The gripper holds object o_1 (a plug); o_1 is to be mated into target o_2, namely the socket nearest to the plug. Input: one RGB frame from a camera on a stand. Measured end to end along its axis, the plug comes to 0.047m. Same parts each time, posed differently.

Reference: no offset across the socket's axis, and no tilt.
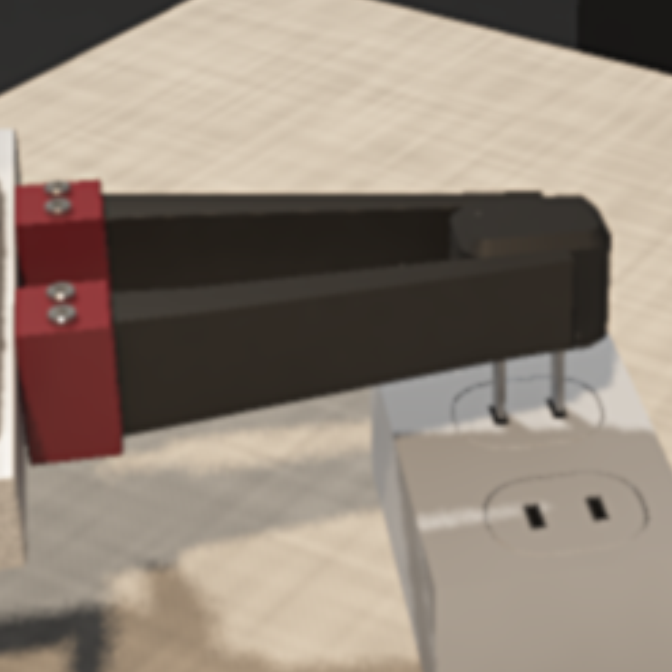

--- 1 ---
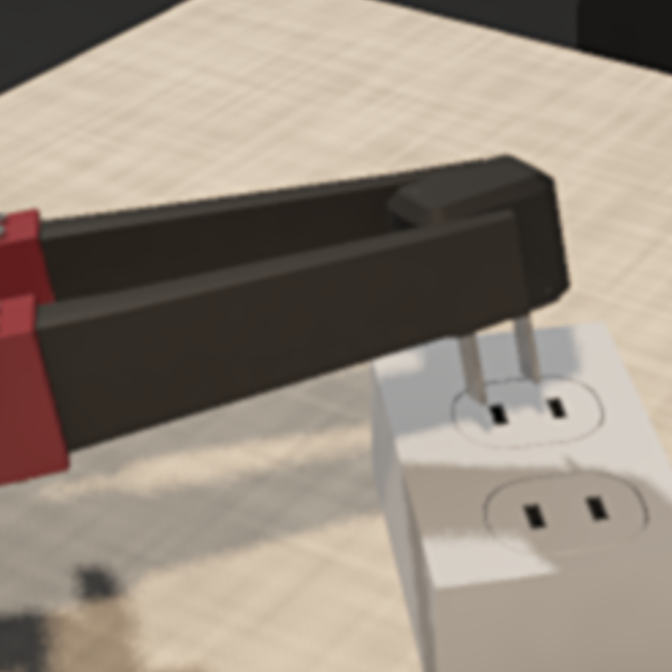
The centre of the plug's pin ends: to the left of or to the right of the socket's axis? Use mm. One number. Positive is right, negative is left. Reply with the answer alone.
-4.9
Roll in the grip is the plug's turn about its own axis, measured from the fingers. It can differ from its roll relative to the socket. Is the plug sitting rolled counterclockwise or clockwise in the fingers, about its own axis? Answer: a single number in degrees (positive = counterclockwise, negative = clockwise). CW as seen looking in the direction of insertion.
+18
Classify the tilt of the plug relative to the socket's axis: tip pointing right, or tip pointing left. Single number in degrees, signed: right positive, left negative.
+9
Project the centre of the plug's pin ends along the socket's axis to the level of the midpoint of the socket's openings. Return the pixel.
[504, 441]

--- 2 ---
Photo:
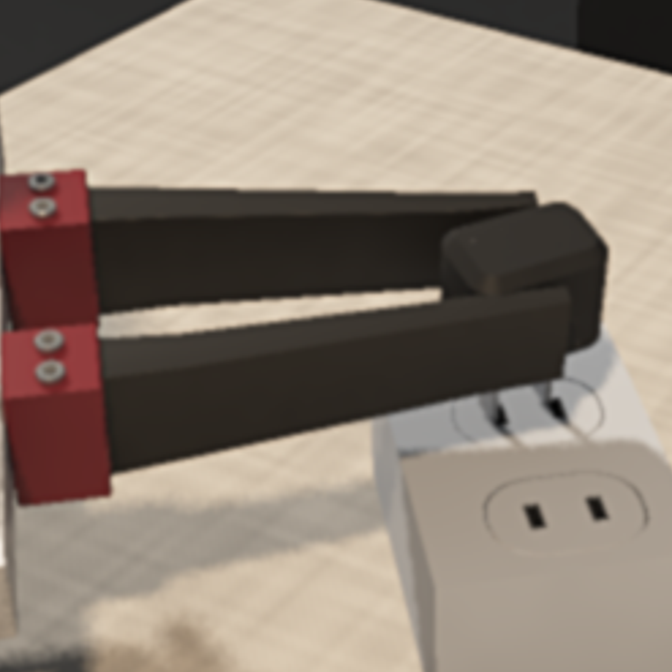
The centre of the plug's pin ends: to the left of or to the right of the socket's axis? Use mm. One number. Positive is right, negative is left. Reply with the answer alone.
-2.9
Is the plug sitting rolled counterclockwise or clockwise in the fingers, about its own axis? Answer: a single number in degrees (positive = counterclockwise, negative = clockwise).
+16
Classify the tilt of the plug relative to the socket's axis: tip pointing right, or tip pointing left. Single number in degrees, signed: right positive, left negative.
-3
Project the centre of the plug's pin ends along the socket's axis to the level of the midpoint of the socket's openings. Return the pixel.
[514, 410]

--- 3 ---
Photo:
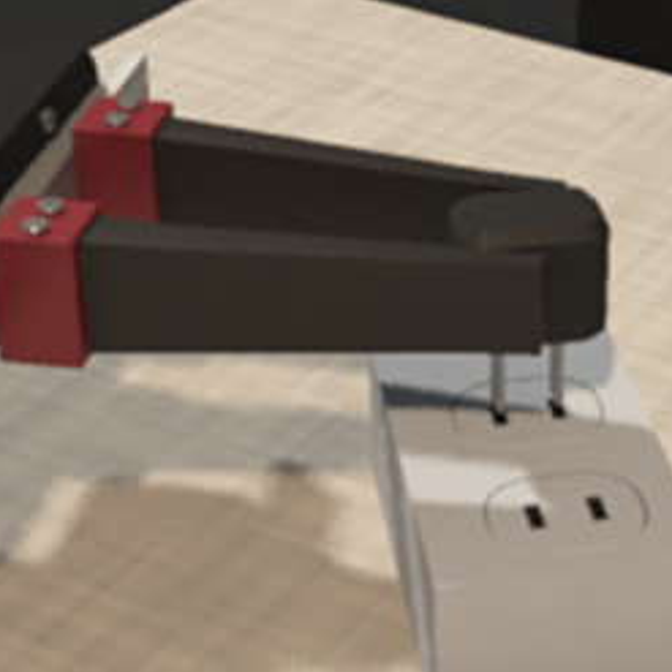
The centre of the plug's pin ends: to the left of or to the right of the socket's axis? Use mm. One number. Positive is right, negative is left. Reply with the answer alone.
-0.3
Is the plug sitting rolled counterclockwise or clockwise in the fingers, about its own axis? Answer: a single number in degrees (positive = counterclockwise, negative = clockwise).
+21
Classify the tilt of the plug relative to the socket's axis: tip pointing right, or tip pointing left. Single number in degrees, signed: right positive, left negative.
0
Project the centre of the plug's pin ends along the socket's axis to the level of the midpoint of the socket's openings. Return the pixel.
[526, 411]

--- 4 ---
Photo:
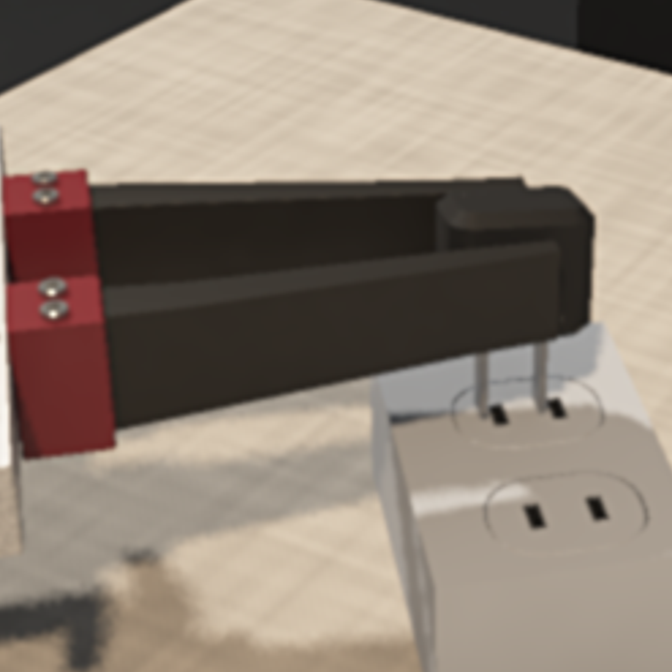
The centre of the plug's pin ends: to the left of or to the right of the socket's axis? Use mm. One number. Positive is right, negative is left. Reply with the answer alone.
-3.9
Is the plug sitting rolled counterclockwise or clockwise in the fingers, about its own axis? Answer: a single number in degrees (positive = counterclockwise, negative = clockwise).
0
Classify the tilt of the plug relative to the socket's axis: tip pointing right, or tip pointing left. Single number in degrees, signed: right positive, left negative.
-1
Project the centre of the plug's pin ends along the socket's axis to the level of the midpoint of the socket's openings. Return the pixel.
[509, 411]

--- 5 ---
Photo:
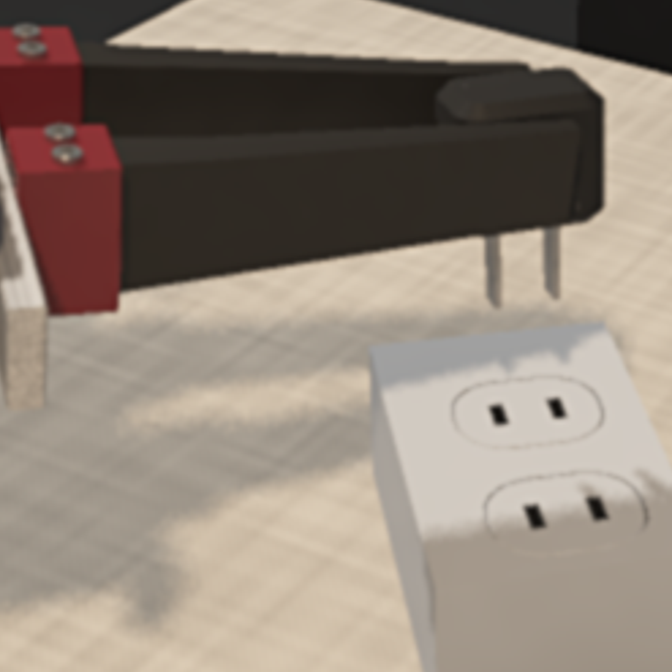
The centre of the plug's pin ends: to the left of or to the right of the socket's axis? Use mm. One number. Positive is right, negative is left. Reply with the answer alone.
-1.4
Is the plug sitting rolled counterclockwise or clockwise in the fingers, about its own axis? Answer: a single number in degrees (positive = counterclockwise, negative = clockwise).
0
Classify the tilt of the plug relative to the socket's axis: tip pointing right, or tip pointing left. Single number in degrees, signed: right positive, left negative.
+1
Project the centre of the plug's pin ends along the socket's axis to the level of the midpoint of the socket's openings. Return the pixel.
[521, 415]

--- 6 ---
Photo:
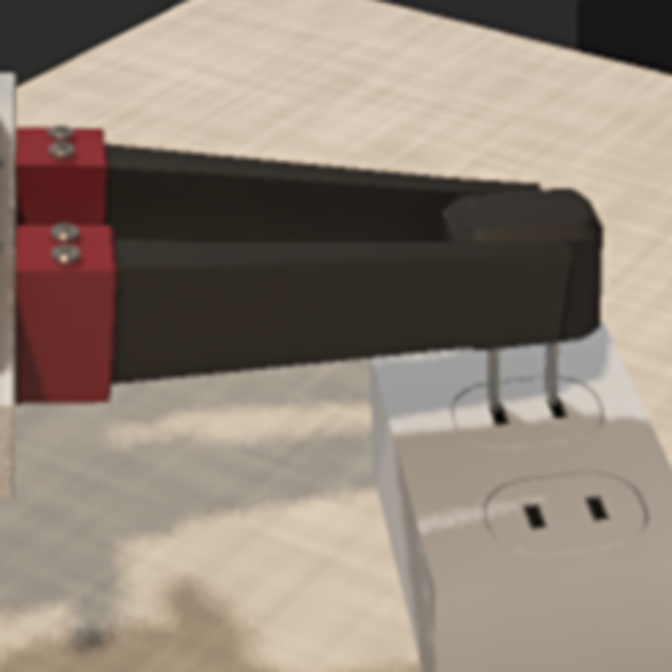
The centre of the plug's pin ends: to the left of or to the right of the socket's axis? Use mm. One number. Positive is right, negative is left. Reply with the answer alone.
-1.3
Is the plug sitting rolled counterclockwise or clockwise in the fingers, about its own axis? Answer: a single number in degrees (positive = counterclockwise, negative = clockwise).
0
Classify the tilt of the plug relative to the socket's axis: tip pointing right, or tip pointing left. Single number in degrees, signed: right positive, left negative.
0
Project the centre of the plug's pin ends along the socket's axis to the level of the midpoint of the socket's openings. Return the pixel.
[522, 403]

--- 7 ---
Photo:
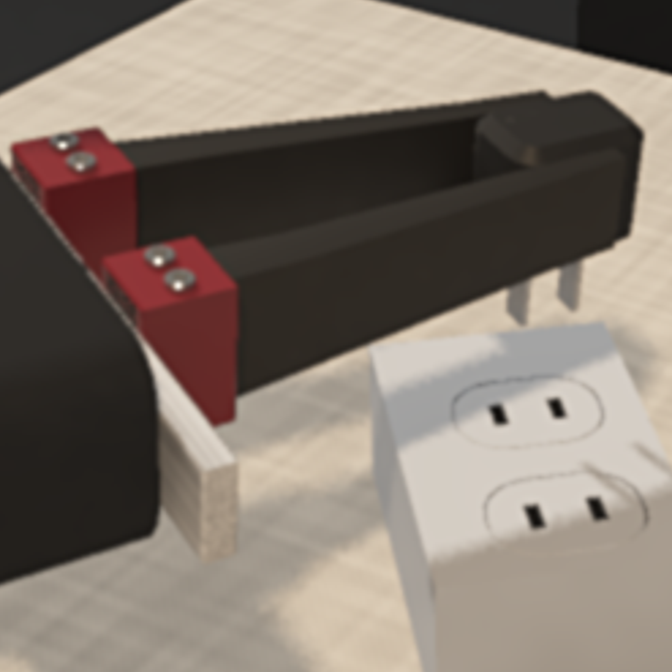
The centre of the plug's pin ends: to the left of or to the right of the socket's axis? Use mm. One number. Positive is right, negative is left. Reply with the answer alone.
+2.5
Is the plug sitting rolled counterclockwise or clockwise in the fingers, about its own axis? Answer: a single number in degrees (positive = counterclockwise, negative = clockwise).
0
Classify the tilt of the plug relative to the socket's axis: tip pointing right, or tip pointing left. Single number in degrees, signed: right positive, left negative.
-4
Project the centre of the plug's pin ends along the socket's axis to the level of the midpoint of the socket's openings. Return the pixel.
[539, 404]
